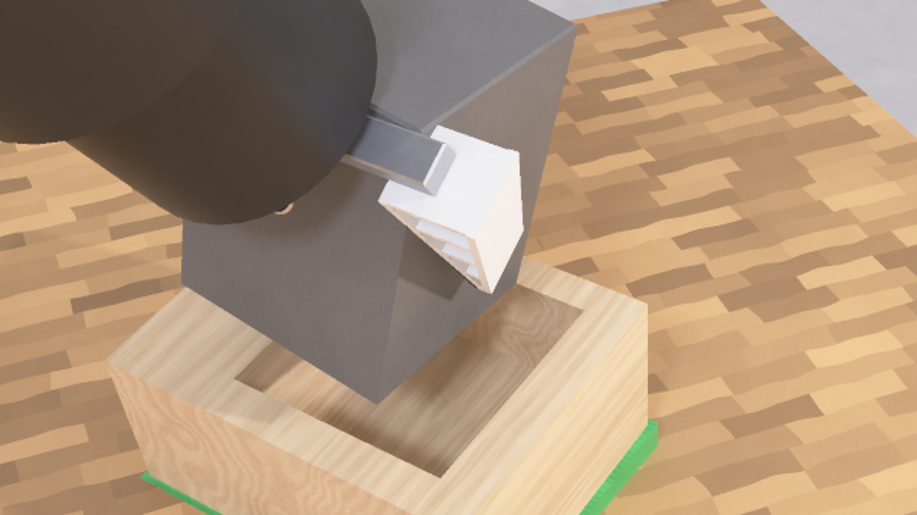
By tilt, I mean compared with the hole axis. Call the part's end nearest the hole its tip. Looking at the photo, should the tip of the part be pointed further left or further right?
It should be pointed further right.

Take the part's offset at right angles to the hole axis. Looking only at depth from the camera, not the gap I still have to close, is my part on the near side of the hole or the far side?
It's on the far side.

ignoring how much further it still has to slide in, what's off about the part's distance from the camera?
it's too far

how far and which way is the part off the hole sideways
11.1 mm left

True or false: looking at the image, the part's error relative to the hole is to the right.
False
